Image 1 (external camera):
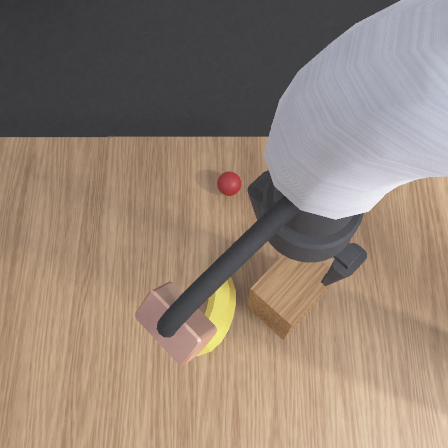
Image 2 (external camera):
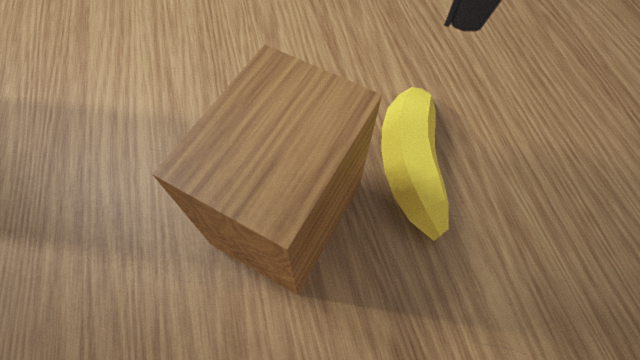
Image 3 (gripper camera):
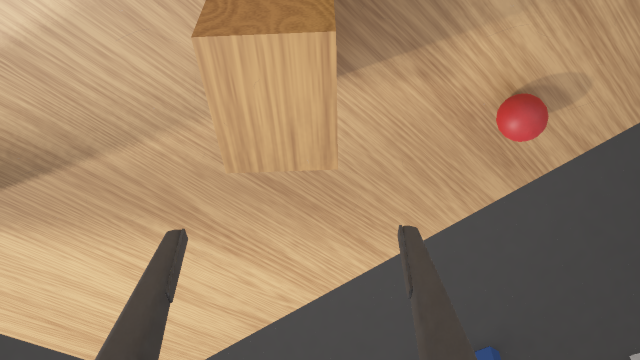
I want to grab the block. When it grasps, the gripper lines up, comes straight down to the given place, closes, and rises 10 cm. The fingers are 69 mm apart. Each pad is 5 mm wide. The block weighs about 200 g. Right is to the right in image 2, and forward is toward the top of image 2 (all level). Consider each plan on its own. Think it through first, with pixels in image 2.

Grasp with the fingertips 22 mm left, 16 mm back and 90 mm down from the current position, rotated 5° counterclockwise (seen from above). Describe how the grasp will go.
Open fingertips: (176, 168) and (325, 238)
Their height above the table: 61 mm
Way in: clear.
The fingers overlap it by 21 mm from their tips.
Width at the pads: 55 mm
Once gripped, the pads press on it head-on.
Weight: about 200 g
Center of mass: (282, 181), 23 mm horizontally from the middle of where it's gripped
The pads can hold that.
Answer: It's held firmly, and lifts cleanly.

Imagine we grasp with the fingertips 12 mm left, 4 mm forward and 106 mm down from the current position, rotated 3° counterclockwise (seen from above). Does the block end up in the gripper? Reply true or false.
Open fingertips: (215, 148) and (344, 210)
Their height above the table: 45 mm
Way in: clear.
The fingers overlap it by 37 mm from their tips.
Width at the pads: 55 mm
Once gripped, the pads press on it head-on.
Weight: about 200 g
Center of mass: (282, 181), 2 mm horizontally from the middle of where it's gripped
The pads can hold that.
Answer: true

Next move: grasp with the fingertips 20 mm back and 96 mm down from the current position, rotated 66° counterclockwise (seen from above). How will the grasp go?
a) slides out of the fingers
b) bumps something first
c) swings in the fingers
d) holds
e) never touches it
Open fingertips: (227, 266) and (368, 176)
Their height above the table: 55 mm
Way in: clear.
The fingers overlap it by 28 mm from their tips.
They meet a corner or a slope.
That's too steep for friction to hold.
Answer: a
